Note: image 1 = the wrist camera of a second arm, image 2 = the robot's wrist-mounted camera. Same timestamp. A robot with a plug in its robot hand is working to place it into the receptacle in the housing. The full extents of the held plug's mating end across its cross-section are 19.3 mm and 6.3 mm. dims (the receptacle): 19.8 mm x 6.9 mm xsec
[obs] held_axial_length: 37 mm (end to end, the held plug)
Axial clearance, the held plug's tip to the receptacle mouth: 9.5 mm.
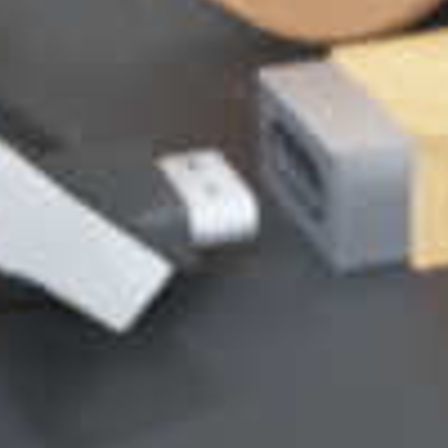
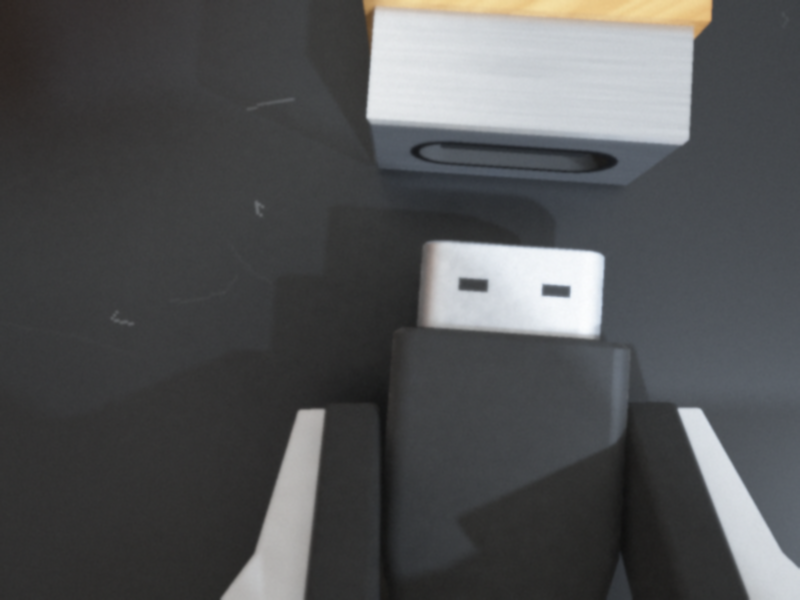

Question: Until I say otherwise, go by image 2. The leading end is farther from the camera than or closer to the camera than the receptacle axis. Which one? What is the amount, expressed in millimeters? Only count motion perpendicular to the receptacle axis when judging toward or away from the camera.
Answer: Farther, 1.8 mm
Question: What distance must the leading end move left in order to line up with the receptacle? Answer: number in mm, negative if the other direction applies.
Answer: 0.6
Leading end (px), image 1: (233, 193)
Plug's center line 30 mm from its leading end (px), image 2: (494, 533)
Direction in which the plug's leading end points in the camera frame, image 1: [0.93, -0.21, 0.29]
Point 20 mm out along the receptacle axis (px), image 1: (157, 192)
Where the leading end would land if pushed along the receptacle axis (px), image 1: (298, 182)
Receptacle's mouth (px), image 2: (512, 157)
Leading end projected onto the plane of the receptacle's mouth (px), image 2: (518, 162)
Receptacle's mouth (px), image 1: (296, 168)
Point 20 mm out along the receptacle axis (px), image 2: (501, 346)
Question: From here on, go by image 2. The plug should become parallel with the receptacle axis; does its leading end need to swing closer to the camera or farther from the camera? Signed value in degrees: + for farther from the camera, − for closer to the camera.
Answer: 0
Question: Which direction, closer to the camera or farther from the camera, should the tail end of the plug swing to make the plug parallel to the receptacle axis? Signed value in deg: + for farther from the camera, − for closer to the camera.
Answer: 0
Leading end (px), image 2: (512, 249)
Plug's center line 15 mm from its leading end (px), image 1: (127, 211)
